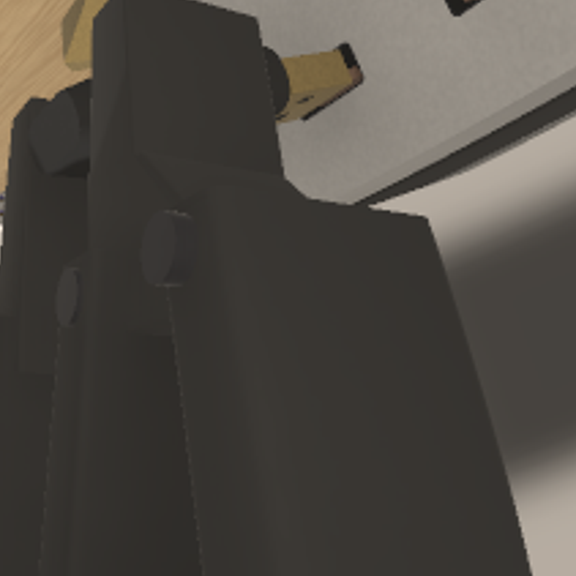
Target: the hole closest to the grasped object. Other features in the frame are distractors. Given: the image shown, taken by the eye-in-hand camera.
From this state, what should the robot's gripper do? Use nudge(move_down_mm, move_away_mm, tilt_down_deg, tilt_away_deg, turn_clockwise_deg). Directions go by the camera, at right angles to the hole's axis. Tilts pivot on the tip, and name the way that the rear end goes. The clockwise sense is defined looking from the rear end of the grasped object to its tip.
nudge(-0.2, -0.1, 0, 0, 0)
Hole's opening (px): [324, 82]
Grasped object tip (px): [318, 85]
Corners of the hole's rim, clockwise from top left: [288, 85], [347, 42], [363, 79], [303, 120]
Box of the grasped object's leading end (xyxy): [284, 48, 354, 120]
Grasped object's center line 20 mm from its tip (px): [191, 109]
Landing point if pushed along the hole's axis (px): [324, 84]
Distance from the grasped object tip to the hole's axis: 0 mm
